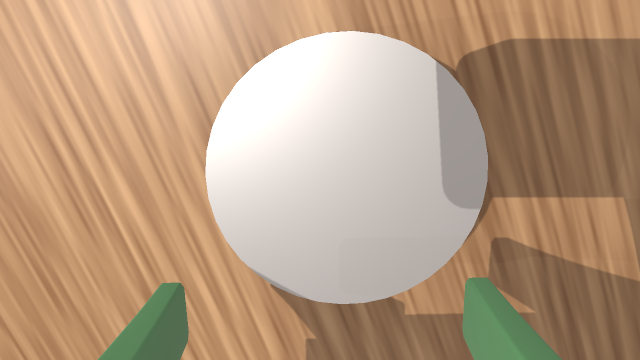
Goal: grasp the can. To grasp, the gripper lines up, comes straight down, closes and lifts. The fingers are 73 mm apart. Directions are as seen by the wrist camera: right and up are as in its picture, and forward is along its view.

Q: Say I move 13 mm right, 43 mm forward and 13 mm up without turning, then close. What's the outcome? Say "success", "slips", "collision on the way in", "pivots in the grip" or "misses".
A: collision on the way in
